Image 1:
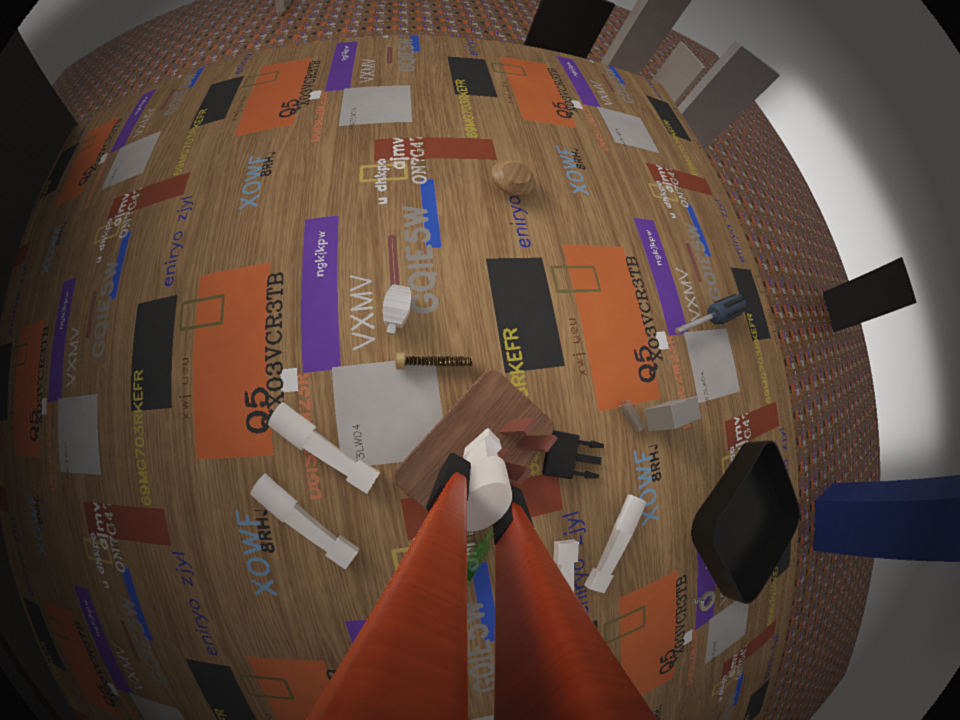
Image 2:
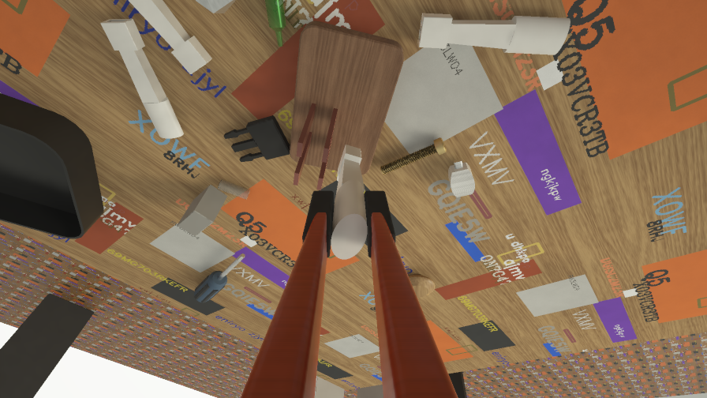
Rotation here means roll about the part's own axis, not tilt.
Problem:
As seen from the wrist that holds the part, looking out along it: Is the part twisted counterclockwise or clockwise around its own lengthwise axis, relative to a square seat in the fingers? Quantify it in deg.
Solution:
clockwise, 17°

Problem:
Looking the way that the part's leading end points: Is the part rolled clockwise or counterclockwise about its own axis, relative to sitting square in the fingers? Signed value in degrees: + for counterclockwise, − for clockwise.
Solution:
-17

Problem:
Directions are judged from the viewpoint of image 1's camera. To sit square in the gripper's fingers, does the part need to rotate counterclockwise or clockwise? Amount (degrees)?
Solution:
counterclockwise, 17°

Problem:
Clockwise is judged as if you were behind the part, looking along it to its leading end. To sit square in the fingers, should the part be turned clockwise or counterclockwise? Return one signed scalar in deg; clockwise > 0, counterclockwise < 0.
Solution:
-17

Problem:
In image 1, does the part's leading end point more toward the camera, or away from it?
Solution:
away
